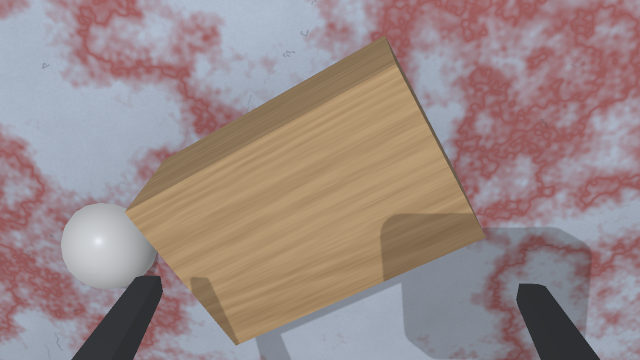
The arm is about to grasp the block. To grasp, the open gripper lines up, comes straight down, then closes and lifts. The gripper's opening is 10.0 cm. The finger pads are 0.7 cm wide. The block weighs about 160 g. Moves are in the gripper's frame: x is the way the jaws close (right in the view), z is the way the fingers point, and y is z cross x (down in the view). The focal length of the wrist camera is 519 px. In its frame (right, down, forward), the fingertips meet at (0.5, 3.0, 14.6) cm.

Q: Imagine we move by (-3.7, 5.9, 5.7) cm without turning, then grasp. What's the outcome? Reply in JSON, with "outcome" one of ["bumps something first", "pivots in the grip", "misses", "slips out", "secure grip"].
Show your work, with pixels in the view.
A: Open fingertips: (136, 311) and (366, 316)
Their height above the table: 1.1 cm
Way in: clear.
Between the pads: nothing. They close 0.8 cm to the side of it.
Answer: {"outcome": "misses"}
